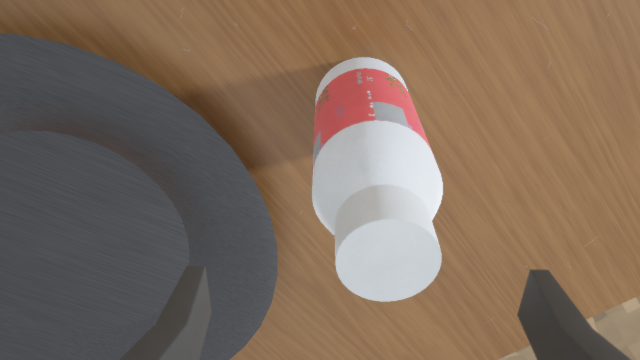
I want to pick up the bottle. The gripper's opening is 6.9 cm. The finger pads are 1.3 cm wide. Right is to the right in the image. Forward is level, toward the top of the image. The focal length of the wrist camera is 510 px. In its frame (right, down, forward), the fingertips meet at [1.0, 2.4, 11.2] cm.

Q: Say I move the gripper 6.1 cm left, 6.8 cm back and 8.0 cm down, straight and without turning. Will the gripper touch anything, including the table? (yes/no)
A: yes

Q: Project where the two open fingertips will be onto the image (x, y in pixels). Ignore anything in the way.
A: [118, 278] and [281, 279]

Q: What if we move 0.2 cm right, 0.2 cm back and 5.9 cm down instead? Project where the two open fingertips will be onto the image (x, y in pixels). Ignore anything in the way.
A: [252, 167] and [467, 169]

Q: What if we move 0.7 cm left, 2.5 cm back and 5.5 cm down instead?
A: [228, 231] and [432, 233]

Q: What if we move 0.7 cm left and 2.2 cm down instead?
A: [198, 229] and [466, 232]

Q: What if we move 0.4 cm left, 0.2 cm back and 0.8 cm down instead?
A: [201, 272] and [494, 275]
